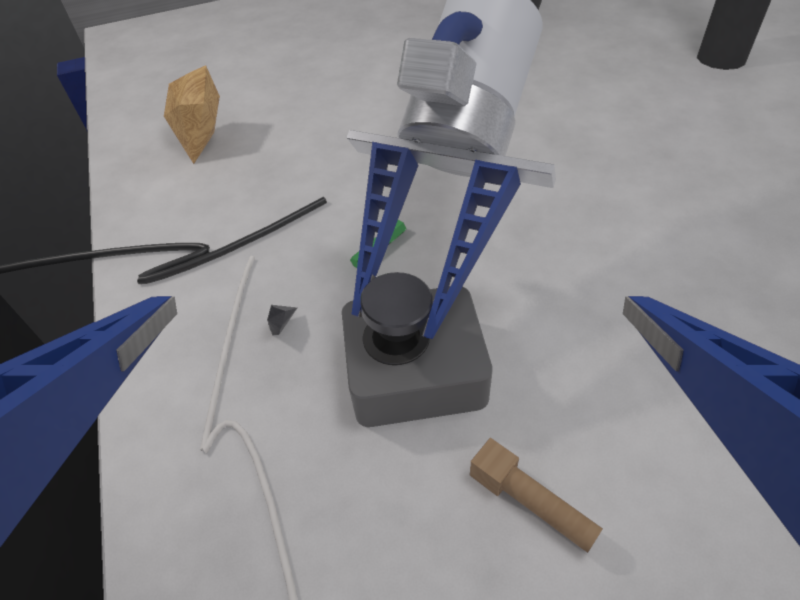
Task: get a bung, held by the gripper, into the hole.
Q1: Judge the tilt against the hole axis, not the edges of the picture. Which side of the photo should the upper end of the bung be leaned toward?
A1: The left.
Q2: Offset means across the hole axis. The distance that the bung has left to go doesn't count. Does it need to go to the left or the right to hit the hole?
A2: left
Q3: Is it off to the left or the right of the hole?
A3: right
